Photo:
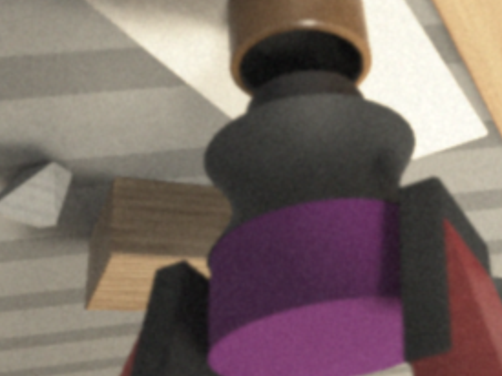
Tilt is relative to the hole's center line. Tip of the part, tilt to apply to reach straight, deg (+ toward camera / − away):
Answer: 1.9°
